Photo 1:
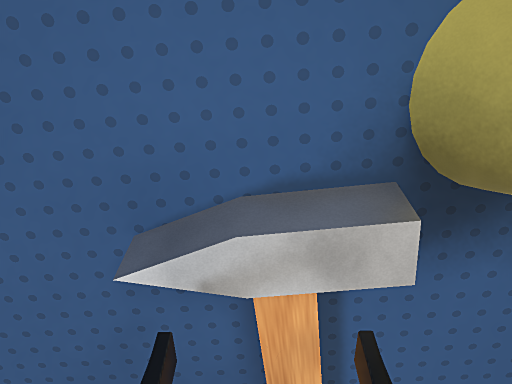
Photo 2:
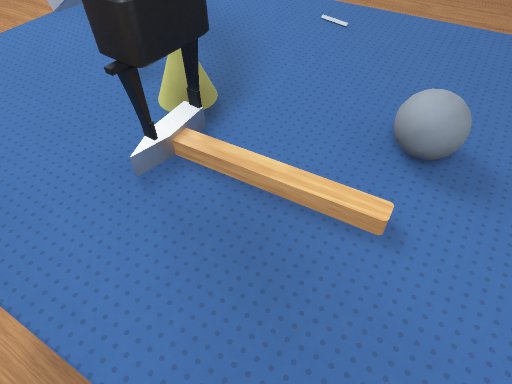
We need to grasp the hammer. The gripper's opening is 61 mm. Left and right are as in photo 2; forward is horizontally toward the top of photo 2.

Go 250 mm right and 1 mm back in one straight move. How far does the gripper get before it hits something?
About 217 mm
